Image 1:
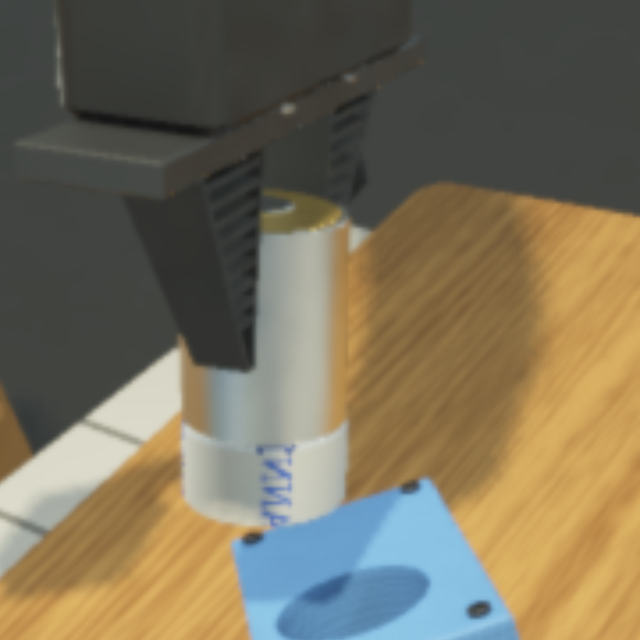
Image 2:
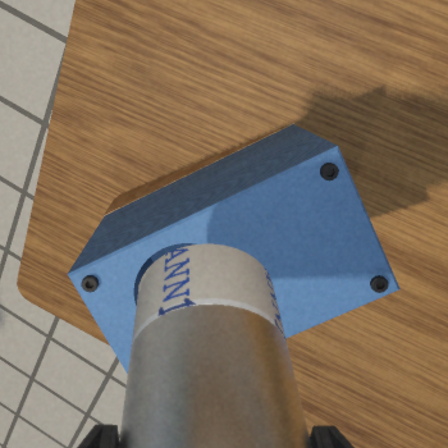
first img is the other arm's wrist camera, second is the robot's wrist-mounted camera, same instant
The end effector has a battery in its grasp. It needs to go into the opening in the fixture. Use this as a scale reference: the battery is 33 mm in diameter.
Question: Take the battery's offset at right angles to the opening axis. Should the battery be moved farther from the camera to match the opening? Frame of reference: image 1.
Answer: No
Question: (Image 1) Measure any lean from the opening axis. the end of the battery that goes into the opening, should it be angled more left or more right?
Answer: right
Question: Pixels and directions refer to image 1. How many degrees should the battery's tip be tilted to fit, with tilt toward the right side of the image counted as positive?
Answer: 16°
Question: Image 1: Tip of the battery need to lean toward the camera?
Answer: Yes
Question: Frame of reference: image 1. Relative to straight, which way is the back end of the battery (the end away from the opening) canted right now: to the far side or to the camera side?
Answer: Camera side
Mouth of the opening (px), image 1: [353, 602]
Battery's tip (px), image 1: [265, 493]
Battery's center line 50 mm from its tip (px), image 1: [264, 263]
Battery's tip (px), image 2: [205, 295]
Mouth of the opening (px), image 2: [187, 293]
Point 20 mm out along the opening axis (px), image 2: [186, 331]
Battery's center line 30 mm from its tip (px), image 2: [212, 417]
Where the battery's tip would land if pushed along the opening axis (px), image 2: [203, 253]
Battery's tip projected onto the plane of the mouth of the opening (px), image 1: [301, 599]
